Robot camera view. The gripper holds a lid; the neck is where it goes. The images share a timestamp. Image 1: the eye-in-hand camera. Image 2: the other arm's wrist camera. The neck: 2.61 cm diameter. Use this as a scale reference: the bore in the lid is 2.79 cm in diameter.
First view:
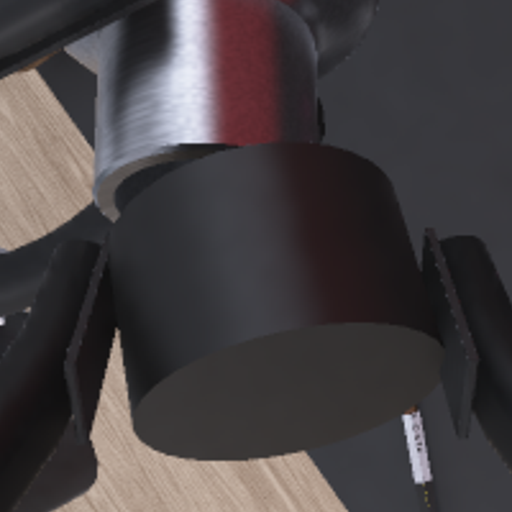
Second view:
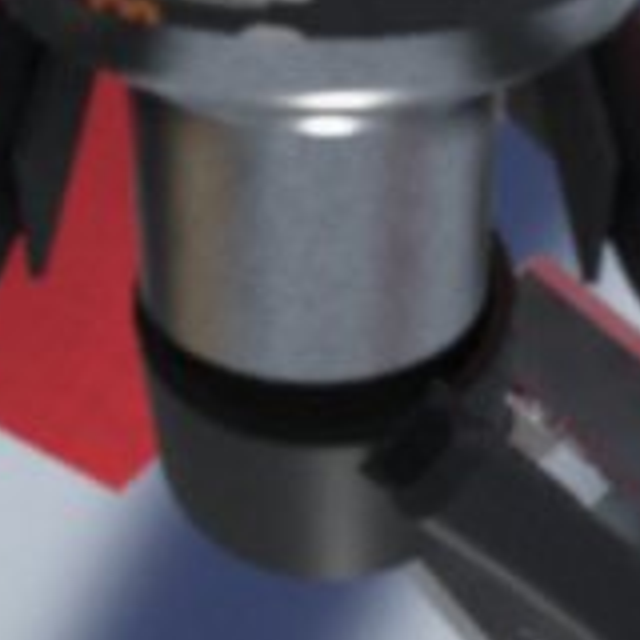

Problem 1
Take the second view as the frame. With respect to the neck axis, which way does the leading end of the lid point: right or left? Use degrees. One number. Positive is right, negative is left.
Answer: -2
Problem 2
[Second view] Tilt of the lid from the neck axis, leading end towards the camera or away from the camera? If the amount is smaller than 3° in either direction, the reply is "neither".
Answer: Towards
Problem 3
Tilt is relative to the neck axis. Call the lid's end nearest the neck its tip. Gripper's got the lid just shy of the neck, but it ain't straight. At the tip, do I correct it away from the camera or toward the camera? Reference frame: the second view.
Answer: Away
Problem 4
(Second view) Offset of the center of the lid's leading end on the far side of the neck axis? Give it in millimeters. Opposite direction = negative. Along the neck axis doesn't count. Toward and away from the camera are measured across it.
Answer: +7
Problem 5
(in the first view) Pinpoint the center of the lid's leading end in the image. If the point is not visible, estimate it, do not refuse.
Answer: [254, 236]
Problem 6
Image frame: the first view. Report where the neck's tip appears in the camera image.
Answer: [207, 204]
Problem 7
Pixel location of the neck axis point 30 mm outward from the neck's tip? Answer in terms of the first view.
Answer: [206, 462]
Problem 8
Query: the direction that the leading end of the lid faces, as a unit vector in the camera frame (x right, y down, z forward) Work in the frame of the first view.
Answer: [-0.20, -0.89, 0.42]
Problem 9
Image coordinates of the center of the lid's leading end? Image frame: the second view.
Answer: [324, 283]
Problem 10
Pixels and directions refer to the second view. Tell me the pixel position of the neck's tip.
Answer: [312, 272]
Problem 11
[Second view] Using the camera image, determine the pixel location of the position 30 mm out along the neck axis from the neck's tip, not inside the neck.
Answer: [308, 553]
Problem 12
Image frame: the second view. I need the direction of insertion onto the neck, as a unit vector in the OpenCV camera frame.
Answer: [0.01, -0.85, -0.52]
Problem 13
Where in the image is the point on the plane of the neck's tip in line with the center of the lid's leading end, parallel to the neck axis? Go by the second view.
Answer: [325, 221]
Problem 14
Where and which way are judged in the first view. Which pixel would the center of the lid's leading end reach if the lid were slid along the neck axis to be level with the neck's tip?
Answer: [253, 185]
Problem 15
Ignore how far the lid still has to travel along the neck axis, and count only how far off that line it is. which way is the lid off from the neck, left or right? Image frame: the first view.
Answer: right
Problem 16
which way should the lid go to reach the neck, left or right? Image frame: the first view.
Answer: left
